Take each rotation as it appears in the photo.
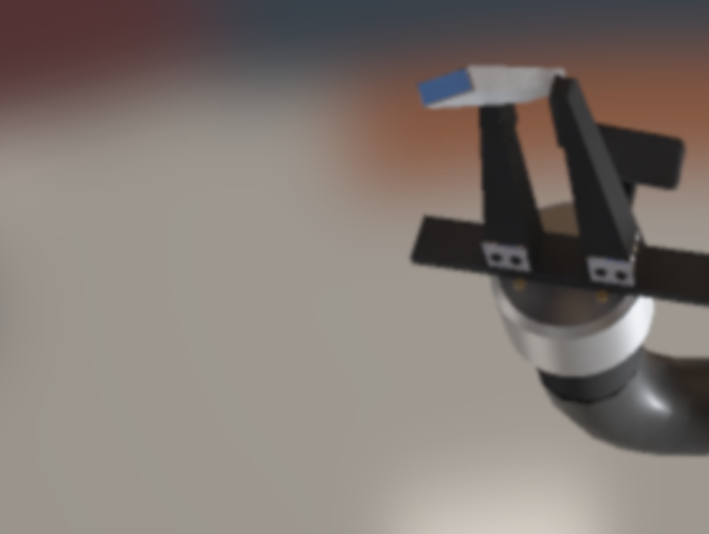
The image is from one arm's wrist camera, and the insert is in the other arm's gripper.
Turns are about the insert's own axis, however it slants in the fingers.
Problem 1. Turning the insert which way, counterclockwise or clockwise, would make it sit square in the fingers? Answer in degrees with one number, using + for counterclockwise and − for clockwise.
-23
